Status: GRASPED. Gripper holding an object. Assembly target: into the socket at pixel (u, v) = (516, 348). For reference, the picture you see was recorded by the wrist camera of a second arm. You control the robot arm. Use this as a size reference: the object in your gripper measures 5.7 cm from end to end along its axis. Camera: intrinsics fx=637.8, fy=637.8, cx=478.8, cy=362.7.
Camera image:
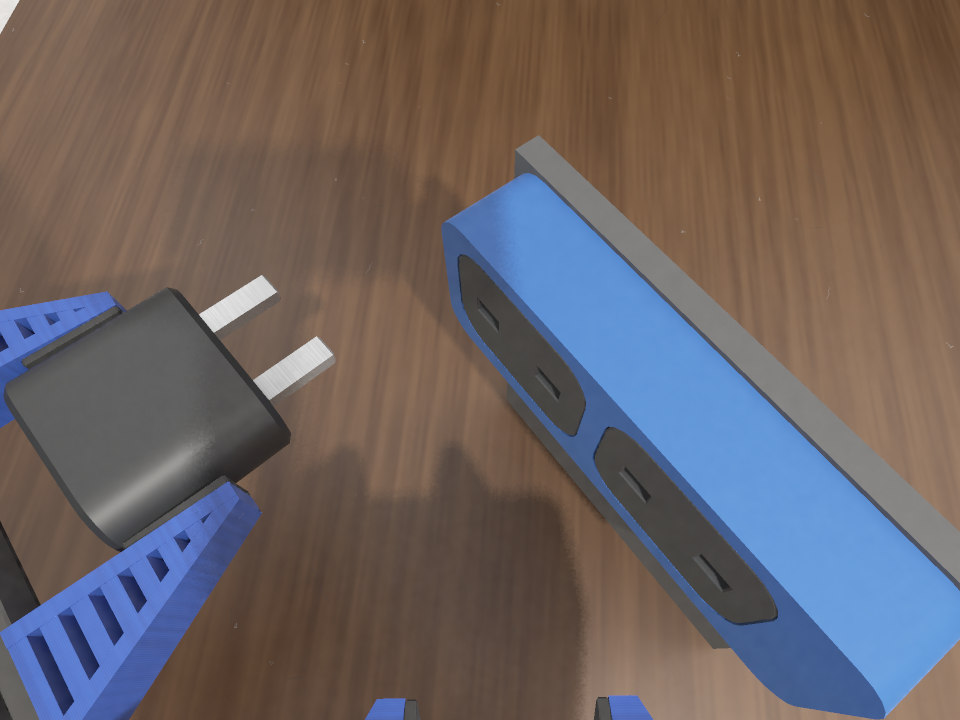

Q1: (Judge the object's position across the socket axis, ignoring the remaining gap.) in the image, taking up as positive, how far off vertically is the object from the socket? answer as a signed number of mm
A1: +33.7 mm
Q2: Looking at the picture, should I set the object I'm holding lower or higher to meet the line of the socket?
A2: lower
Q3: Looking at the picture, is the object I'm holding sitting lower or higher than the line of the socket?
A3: higher
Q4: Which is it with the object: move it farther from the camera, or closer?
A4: Move it closer to the camera, 16.5 mm.
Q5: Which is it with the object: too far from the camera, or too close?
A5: Too far from the camera, 16.5 mm.
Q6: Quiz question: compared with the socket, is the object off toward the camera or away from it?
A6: Away from it
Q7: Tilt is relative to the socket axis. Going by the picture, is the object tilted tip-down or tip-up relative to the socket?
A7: tip-up
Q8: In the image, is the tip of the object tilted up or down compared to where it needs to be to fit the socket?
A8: up
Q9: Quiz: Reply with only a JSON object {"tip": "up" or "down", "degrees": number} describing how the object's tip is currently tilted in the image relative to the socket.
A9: {"tip": "up", "degrees": 3}
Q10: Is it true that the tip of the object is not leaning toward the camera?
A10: Yes
